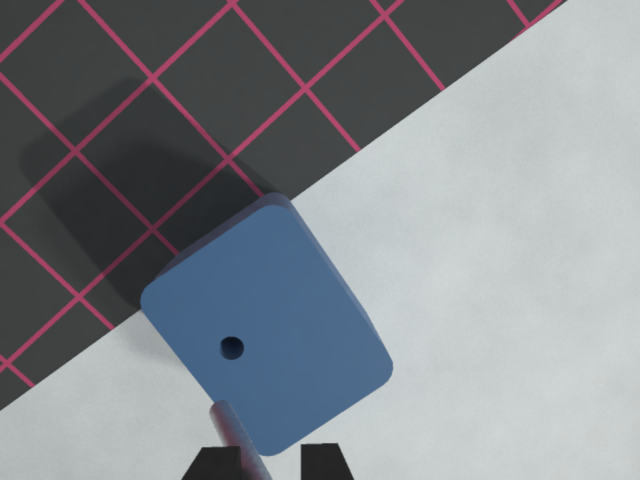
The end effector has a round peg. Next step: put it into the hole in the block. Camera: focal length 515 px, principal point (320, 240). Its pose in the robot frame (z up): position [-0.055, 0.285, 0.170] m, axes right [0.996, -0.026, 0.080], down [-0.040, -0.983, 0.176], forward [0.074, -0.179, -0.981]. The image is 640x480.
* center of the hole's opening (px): (231, 348)
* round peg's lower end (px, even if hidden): (220, 410)
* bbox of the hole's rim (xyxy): [218, 336, 244, 360]
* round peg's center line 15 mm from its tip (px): (237, 445)
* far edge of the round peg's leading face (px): (218, 419)
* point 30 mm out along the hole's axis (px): (218, 402)
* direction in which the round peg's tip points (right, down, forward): [-0.40, -0.14, 0.91]
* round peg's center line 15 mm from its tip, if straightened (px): (211, 450)
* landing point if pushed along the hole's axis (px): (231, 357)

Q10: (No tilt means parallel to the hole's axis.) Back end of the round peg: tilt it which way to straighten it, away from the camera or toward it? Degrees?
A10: Away from the camera, 5.9°

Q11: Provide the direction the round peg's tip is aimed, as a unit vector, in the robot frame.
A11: [-0.32, -0.01, -0.95]

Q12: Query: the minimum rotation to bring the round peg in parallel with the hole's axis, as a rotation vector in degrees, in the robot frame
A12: [1, -19, 0]

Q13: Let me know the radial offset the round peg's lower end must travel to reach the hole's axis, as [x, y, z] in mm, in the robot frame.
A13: [0.1, 2.6, 0.0]

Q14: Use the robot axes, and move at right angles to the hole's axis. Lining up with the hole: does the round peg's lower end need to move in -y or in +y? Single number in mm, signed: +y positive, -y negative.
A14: 3

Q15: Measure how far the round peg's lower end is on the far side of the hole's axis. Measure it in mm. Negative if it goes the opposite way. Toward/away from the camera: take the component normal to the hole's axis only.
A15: 3

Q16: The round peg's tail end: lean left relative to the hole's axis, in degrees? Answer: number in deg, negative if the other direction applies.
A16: -17.9

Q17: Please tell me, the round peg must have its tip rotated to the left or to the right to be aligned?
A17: To the right.
